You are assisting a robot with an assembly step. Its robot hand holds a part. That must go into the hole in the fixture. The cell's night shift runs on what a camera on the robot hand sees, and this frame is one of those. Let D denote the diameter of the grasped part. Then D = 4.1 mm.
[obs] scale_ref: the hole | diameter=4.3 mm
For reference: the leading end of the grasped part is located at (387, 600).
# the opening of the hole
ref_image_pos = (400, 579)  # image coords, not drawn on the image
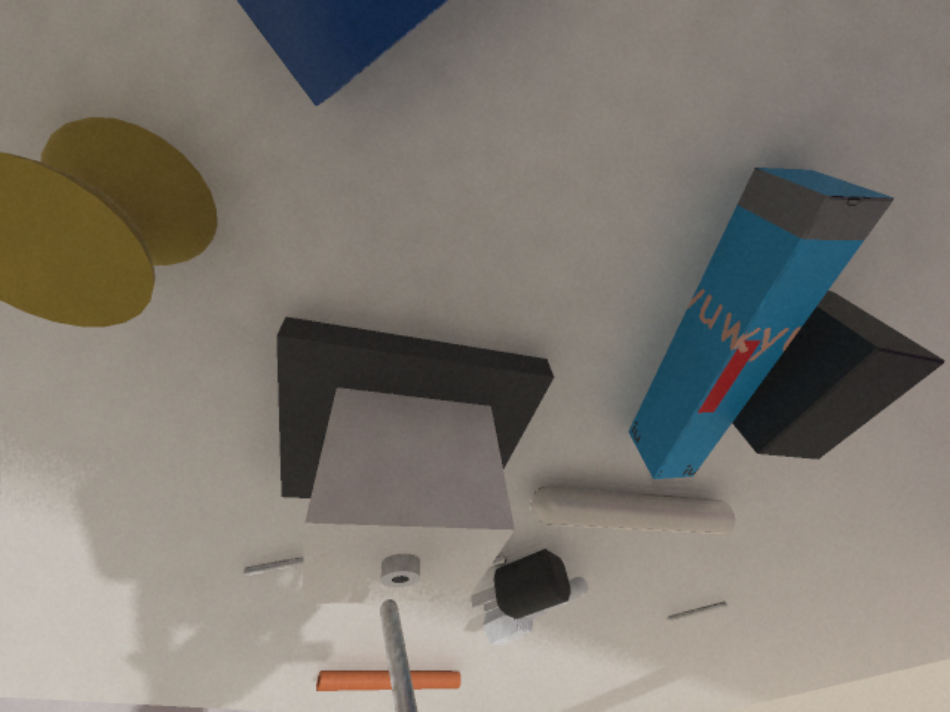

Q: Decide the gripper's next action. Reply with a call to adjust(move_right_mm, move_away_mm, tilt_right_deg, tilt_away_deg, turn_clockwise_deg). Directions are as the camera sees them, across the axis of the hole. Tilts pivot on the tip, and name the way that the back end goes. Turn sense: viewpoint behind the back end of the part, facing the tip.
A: adjust(2.9, 1.6, -14, 1, 0)
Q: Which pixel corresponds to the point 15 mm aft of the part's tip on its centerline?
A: (400, 677)
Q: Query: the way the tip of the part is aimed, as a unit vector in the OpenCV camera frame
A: [-0.35, -0.62, 0.71]
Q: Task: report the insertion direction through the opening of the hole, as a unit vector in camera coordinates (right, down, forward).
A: [-0.11, -0.63, 0.77]
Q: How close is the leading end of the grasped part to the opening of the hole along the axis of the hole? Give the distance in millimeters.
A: 5.0 mm
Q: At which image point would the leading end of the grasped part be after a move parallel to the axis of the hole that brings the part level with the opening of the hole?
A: (388, 577)
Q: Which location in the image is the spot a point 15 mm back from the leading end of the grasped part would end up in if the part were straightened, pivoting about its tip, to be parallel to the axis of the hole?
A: (382, 682)
